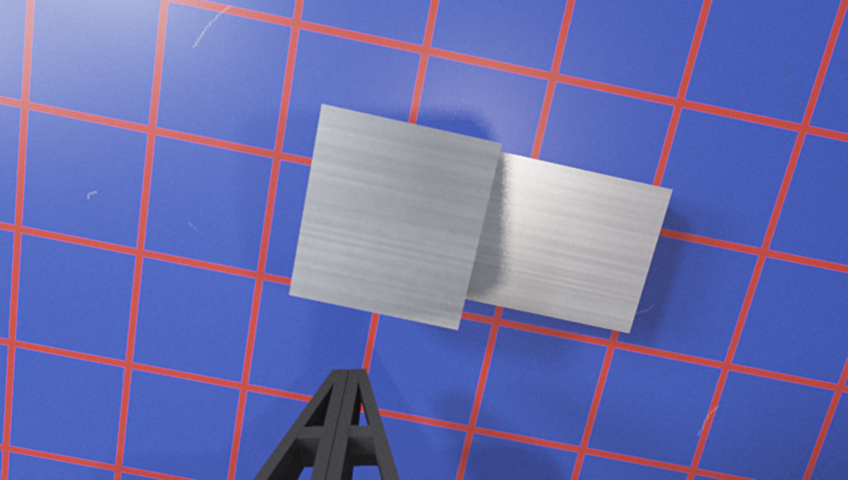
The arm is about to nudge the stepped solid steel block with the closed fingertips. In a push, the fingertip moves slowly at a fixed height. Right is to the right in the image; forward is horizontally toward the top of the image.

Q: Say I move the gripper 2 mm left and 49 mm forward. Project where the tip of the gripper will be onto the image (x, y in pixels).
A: (338, 173)

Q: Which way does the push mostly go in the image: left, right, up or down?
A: up

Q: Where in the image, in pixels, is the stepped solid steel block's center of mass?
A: (456, 221)

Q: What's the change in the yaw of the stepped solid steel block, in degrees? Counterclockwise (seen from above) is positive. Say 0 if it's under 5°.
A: -33
